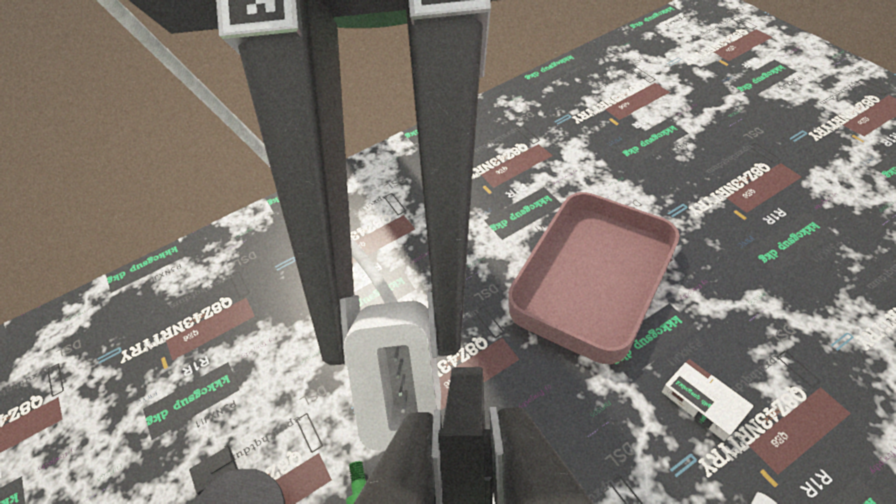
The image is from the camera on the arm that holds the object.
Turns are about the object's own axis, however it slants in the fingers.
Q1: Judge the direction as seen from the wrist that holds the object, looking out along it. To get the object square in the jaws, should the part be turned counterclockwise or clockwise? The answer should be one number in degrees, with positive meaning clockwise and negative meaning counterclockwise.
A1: 0.0
